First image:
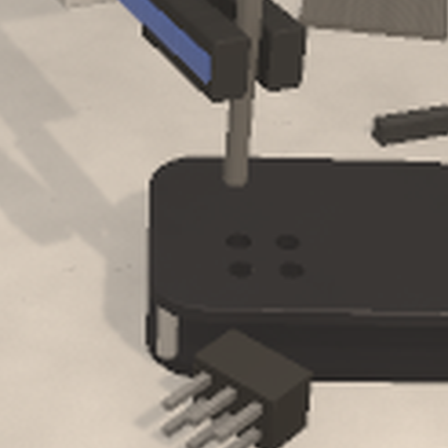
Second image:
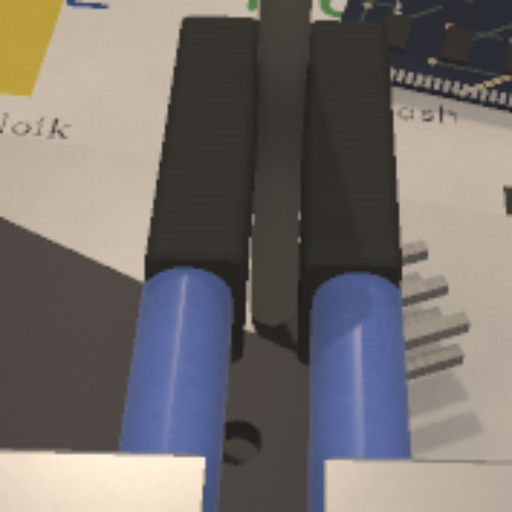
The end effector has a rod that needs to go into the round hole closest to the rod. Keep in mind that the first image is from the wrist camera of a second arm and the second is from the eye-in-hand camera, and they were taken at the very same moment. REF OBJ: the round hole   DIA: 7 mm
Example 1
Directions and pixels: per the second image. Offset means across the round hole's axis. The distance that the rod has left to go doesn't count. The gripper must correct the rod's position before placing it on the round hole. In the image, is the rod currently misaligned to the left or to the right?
To the right
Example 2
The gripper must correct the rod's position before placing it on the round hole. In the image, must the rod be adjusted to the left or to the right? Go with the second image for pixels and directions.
To the left
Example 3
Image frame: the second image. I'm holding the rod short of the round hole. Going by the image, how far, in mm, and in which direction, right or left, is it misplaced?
3.6 mm, right
